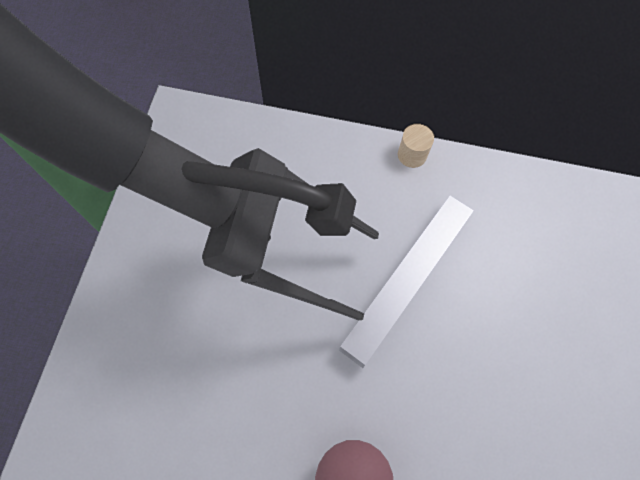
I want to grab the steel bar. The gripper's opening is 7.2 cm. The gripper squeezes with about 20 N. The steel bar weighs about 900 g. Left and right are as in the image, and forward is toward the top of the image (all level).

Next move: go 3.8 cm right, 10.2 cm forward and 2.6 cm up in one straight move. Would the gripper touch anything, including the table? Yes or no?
No
